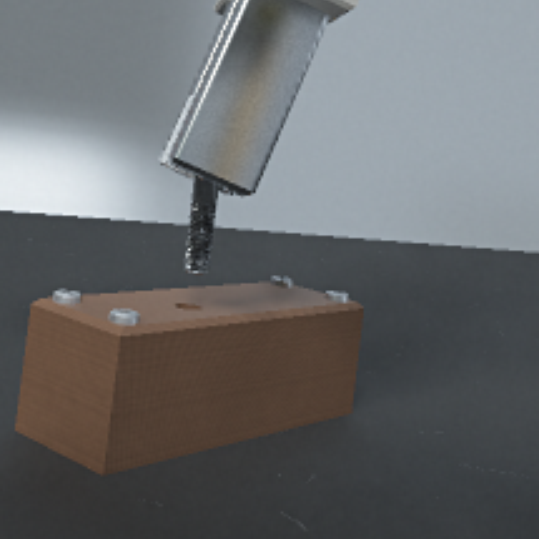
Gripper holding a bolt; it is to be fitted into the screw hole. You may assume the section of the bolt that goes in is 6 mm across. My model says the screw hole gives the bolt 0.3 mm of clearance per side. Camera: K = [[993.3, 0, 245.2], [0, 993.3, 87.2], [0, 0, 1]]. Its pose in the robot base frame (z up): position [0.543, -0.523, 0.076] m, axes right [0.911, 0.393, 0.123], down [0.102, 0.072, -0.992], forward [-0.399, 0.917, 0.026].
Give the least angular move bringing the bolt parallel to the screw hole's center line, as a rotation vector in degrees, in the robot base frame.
[-11, -5, 0]

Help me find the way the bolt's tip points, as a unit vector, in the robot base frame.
[-0.08, 0.20, -0.98]

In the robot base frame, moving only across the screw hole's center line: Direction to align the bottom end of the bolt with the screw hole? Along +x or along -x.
-x

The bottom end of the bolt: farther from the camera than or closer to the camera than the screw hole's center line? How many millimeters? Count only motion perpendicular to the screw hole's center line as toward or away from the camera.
Hard to tell from this view: somewhere between 12.0 mm closer and 1.0 mm farther. I'd look again from closer, or from another side.

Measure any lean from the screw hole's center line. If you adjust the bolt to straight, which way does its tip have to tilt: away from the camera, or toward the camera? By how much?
Toward the camera, 12 degrees

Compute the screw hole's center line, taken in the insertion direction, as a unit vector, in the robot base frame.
[0.00, 0.00, -1.00]
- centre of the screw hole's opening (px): [188, 306]
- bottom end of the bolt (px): [196, 269]
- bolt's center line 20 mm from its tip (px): [206, 186]
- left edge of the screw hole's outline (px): [174, 305]
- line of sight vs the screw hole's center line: 79°
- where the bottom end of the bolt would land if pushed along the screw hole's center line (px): [191, 310]
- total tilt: 12°
